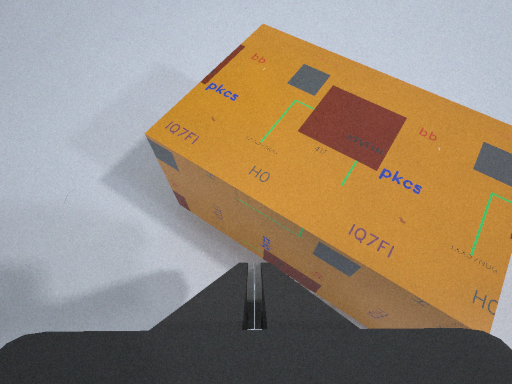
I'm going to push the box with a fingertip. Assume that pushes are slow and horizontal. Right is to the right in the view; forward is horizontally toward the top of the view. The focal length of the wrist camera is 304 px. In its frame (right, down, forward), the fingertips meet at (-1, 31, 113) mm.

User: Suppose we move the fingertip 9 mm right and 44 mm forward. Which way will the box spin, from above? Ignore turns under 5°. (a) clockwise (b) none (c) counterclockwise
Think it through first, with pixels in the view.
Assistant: The push goes from (254, 274) to (275, 175).
In the view, it goes mostly up.
The center of mass is at (326, 177). Projected to the push's height, it's at (337, 149).
The push's line passes left of the center of mass.
Pushing up, left of the center of mass, turns it clockwise.
Answer: a

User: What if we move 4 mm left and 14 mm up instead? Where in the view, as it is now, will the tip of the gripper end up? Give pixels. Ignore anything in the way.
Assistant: (242, 264)

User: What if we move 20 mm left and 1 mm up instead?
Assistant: (199, 274)
